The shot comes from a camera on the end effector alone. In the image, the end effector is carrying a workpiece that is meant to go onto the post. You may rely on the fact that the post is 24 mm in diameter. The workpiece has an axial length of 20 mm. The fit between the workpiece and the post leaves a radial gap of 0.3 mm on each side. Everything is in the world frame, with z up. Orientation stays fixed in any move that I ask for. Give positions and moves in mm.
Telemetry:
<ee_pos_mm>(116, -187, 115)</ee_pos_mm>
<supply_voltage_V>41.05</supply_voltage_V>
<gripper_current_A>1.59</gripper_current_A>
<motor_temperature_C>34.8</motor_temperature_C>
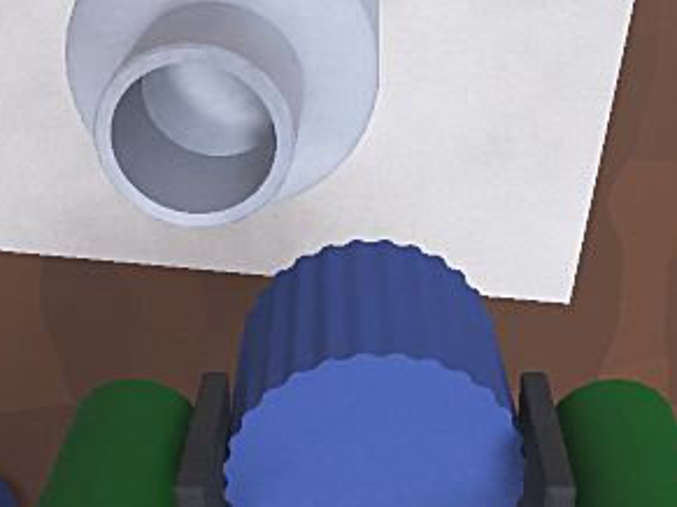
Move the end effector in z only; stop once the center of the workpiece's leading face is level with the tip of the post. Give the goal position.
(116, -187, 99)
